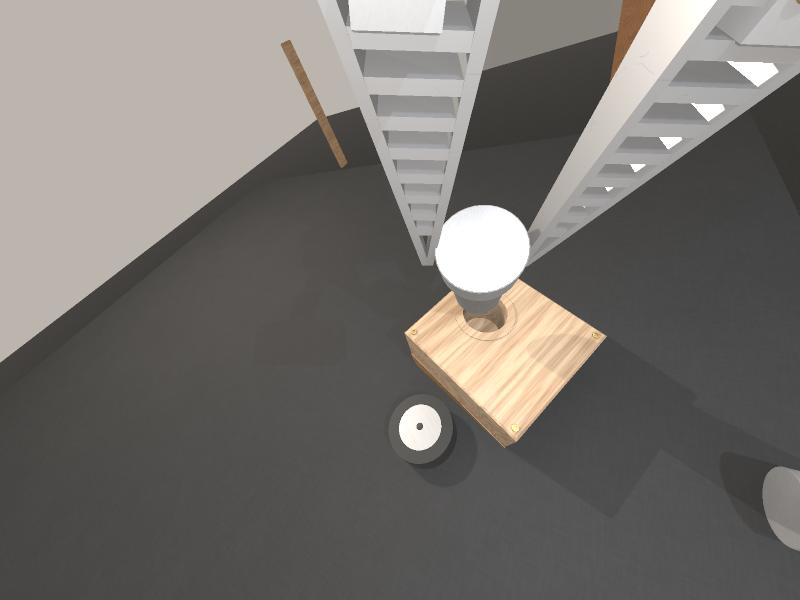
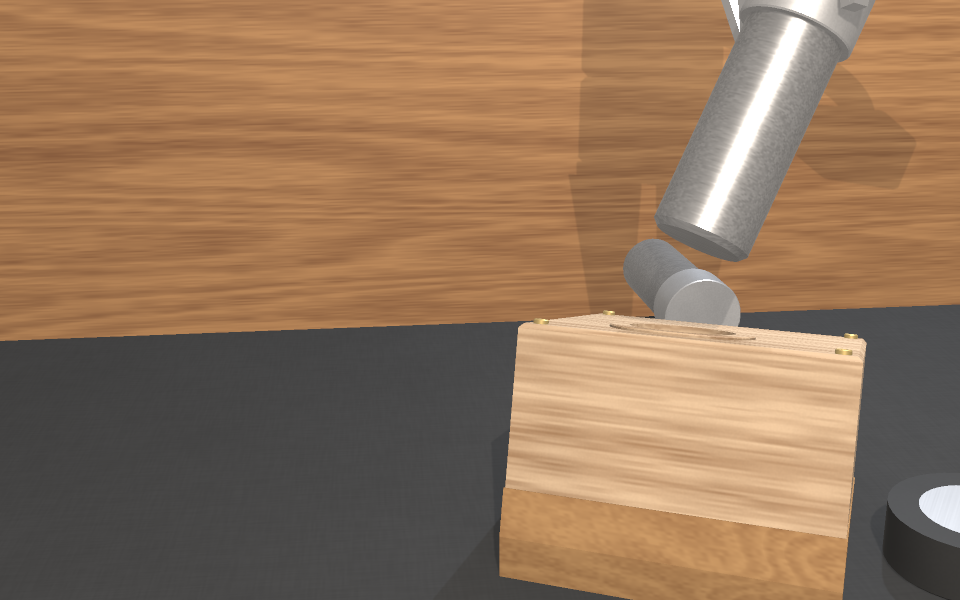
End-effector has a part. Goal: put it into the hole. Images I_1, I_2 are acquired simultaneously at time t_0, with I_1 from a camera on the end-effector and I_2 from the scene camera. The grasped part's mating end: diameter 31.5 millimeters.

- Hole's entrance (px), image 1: (484, 312)
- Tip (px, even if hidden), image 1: (477, 291)
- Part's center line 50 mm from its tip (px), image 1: (478, 274)
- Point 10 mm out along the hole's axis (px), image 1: (486, 306)
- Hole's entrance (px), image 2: (682, 329)
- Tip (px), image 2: (697, 242)
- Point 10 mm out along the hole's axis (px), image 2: (685, 297)
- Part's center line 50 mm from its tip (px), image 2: (764, 99)
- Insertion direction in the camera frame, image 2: [-0.08, 1.00, 0.05]
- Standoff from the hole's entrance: 28 mm
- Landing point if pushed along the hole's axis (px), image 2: (689, 331)
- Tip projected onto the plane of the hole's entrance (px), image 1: (475, 310)
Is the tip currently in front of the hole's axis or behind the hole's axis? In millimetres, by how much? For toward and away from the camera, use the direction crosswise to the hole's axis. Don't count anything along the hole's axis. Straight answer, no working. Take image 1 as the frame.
Behind, 1 mm
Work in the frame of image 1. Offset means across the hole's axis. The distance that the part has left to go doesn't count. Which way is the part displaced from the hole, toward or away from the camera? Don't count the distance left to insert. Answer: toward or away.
away
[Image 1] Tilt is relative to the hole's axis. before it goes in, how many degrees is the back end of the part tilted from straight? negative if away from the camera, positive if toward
+21°
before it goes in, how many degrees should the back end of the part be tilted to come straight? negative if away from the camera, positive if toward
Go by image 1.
-21°
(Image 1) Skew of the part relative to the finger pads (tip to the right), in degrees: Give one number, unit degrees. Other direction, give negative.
16
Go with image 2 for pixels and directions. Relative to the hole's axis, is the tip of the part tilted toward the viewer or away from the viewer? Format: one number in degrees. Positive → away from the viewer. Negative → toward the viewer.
-9
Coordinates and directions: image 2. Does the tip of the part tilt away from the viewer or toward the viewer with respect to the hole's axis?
Toward
